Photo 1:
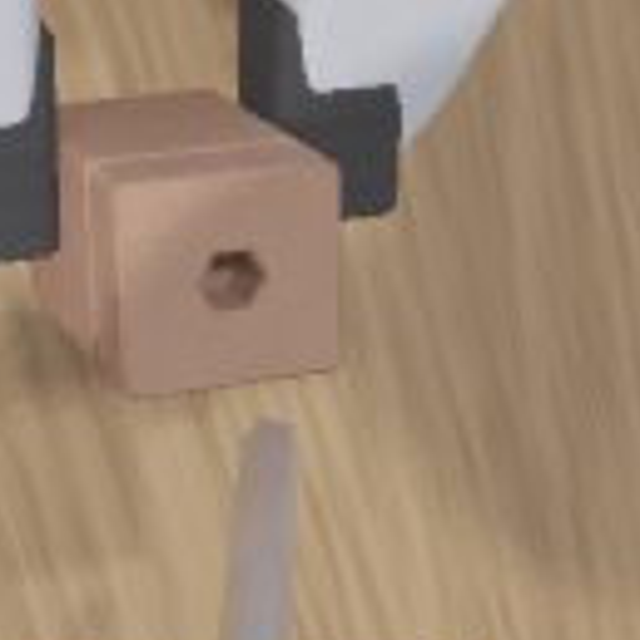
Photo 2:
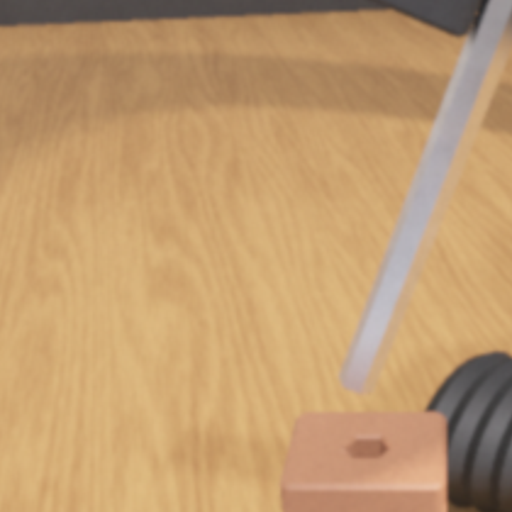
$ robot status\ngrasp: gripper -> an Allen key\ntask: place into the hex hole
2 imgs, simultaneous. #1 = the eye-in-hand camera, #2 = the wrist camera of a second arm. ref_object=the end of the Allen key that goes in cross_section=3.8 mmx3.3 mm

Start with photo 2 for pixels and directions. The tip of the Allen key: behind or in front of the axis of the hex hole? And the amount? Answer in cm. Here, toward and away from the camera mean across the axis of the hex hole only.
behind, 1.07 cm
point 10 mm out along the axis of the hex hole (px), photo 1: (291, 330)
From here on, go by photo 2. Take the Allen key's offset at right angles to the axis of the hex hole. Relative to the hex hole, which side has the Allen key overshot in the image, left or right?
Left
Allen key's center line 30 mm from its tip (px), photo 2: (469, 93)
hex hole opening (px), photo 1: (233, 282)
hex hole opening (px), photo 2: (366, 446)
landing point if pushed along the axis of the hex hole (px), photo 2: (355, 392)
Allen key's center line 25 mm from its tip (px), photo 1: (255, 617)
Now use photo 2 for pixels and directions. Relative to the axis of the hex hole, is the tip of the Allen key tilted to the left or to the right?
left
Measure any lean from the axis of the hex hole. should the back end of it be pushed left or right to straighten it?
left
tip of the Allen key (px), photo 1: (271, 443)
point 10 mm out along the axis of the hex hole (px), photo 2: (361, 346)
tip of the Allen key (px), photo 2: (355, 386)
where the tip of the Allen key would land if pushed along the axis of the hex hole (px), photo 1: (267, 439)
